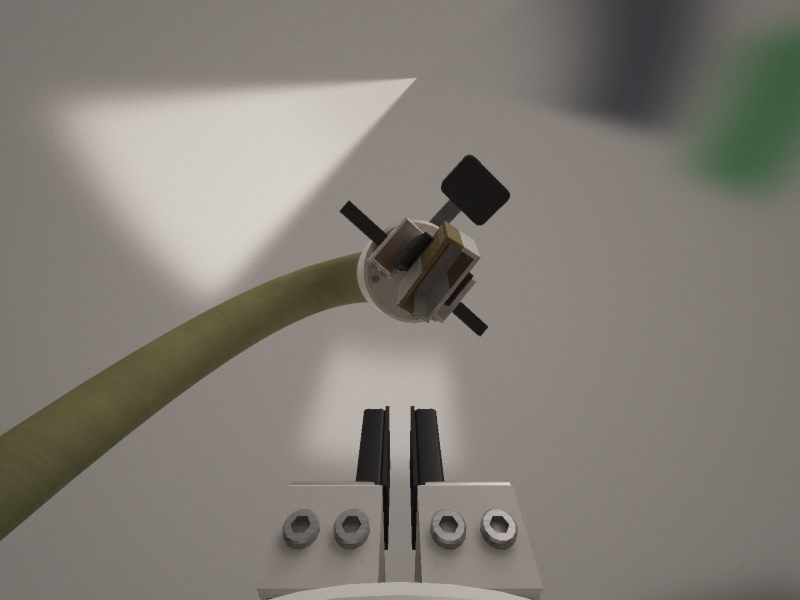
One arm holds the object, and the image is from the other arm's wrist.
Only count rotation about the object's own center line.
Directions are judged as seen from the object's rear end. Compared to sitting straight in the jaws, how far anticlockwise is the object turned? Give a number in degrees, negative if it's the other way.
-9
